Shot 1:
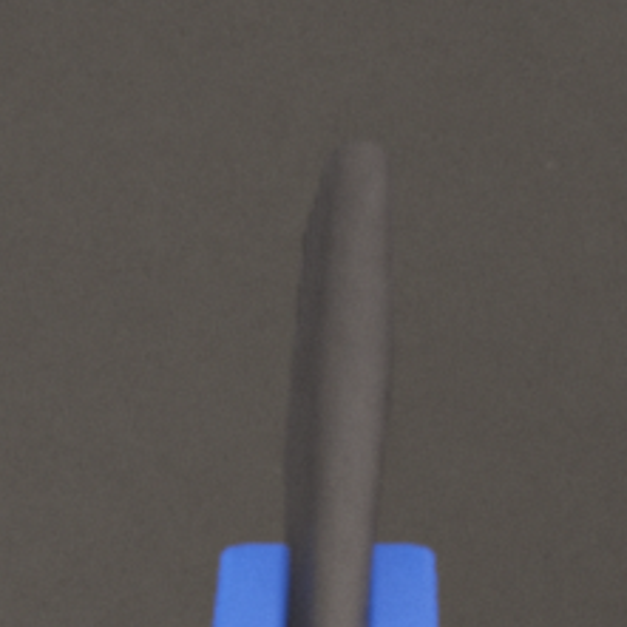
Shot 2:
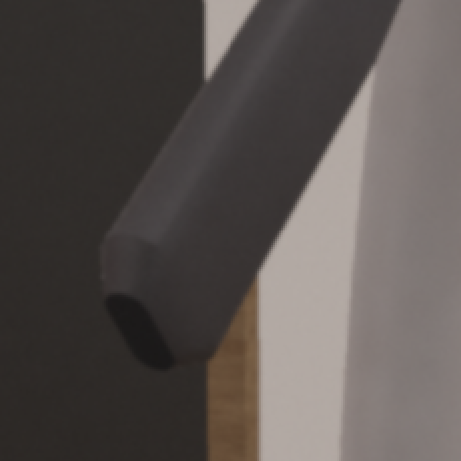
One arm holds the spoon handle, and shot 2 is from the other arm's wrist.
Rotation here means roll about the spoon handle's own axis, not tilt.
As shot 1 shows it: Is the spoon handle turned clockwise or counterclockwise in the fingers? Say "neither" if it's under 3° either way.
clockwise
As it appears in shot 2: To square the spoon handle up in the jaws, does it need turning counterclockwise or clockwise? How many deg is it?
clockwise, 15°
